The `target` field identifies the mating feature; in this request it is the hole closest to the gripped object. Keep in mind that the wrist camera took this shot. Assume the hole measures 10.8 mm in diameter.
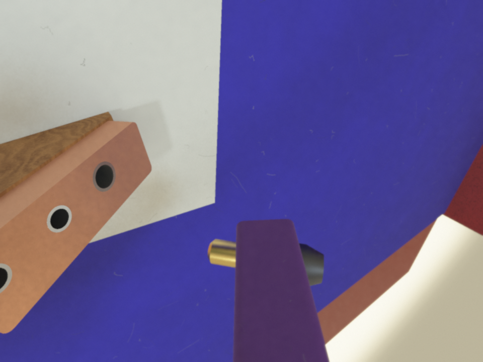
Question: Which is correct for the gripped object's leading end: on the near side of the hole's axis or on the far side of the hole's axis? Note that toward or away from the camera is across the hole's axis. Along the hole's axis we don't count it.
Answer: Near side

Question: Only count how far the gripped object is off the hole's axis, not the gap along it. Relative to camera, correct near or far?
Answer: Far

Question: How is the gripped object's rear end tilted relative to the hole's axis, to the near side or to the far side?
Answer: Far side

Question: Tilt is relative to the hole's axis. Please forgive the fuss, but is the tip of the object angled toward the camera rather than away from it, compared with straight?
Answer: Yes

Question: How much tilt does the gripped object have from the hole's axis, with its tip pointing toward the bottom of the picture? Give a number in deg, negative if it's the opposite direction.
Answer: 1

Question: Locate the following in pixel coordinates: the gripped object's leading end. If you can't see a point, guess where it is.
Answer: (210, 250)

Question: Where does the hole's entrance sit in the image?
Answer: (59, 218)

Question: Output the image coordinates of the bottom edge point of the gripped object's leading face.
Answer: (209, 259)

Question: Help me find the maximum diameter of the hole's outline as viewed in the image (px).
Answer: 22

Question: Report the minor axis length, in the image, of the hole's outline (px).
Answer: 17

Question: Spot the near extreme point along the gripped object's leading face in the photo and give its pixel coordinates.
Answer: (208, 250)

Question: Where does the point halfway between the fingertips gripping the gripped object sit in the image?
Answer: (265, 249)

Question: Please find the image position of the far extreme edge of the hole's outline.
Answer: (68, 220)

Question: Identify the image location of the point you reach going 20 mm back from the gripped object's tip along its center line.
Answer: (256, 257)

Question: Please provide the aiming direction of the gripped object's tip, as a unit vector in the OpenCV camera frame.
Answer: [-0.97, -0.10, 0.22]

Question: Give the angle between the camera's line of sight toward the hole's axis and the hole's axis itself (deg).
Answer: 43

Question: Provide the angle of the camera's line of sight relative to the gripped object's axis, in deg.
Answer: 73

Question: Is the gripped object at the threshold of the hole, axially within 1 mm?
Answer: No

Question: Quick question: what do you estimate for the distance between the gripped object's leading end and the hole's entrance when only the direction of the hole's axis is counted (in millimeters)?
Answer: 86.1

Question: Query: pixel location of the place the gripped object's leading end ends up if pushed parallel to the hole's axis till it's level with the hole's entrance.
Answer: (55, 222)

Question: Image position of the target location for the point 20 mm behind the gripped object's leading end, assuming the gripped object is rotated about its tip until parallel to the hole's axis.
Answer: (255, 258)

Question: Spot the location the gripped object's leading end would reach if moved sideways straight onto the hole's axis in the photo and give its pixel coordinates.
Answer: (213, 246)
